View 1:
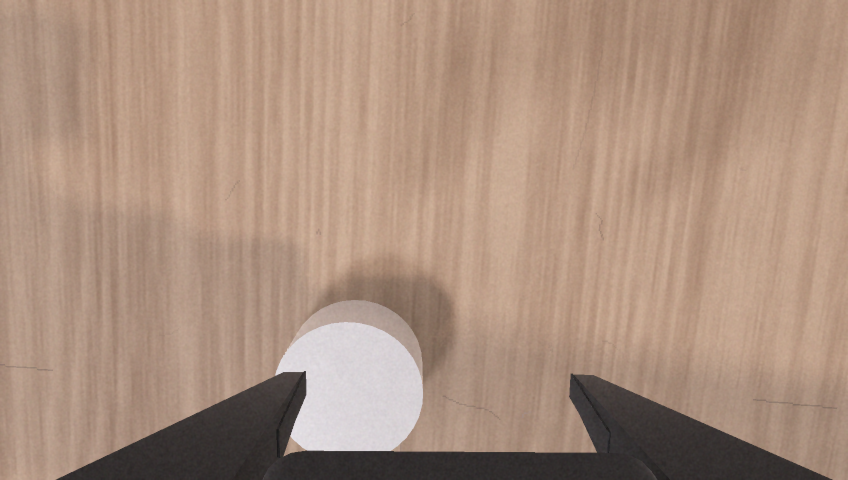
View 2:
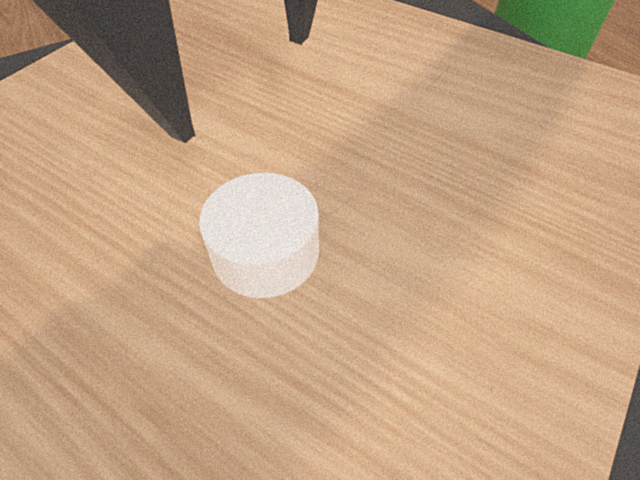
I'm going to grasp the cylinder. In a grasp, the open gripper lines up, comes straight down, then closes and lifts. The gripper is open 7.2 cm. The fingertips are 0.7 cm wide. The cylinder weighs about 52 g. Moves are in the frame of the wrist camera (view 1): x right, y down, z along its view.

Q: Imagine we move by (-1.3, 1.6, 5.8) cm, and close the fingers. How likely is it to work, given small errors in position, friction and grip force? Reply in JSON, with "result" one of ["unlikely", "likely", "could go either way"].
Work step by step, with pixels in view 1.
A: Open fingertips: (303, 388) and (497, 390)
Their height above the table: 1.4 cm
Way in: a finger hits the cylinder at (294, 395).
Answer: {"result": "unlikely"}
